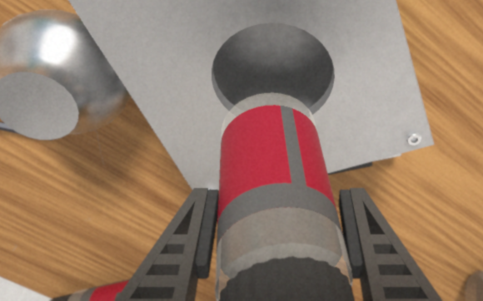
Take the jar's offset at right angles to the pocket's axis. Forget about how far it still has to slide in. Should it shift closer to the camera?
Yes
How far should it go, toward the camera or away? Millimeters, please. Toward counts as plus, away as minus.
+8.1 mm
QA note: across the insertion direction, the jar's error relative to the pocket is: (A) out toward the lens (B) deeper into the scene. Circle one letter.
B
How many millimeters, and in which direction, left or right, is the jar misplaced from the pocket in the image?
0.9 mm, left
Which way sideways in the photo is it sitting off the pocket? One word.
left
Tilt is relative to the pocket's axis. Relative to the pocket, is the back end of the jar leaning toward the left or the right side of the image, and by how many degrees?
Toward the right side, 4.9 degrees
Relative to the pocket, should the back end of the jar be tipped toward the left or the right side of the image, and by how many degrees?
Toward the left side, 4.9 degrees
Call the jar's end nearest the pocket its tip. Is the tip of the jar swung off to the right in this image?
No.
